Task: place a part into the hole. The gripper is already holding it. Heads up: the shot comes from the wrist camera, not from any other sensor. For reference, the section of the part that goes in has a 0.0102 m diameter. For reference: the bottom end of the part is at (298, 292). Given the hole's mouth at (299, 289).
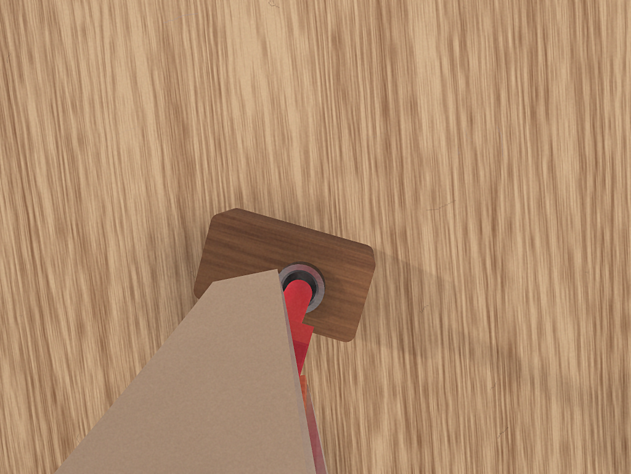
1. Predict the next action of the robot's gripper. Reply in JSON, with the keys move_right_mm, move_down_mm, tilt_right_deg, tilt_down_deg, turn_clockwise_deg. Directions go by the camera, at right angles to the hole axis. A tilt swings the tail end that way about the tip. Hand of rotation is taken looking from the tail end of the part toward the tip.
{"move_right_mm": -0.1, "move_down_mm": -0.9, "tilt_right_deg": 0, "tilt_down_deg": 0, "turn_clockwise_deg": 0}

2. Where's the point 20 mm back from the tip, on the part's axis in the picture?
(292, 305)

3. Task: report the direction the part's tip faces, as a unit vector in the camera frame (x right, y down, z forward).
[0.08, -0.11, 0.99]

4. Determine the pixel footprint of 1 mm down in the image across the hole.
2.6

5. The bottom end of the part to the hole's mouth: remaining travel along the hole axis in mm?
Hard to tell from nearly end-on: roughly 0 to 20 mm. A side view would help.

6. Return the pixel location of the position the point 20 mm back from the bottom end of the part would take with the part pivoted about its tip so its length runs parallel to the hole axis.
(292, 305)

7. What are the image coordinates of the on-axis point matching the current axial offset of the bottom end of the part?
(298, 290)

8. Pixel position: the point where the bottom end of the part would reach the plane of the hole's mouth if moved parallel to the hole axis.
(299, 291)
